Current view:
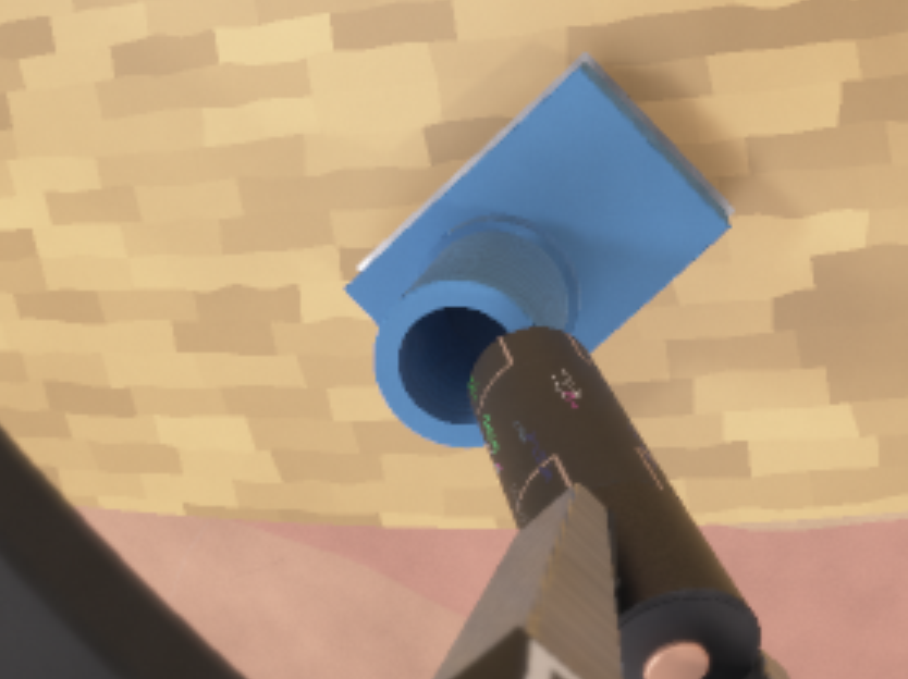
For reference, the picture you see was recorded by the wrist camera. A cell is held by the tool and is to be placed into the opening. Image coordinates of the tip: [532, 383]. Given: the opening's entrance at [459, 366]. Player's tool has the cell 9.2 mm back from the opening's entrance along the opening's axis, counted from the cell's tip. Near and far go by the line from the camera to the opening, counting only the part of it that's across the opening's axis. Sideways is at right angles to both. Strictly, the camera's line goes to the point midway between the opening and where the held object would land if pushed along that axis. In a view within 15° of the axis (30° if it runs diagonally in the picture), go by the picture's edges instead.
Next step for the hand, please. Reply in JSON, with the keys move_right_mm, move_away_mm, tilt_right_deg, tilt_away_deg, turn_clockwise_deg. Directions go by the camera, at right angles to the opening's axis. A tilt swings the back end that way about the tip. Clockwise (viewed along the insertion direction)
{"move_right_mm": -12.2, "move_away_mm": 5.9, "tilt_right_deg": -21, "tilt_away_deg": -1, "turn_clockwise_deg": 0}
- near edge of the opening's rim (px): [483, 312]
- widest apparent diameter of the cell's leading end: 129 px
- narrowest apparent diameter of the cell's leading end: 110 px
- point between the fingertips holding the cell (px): [653, 604]
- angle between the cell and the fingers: 19.8°
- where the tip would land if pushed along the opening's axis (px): [538, 366]
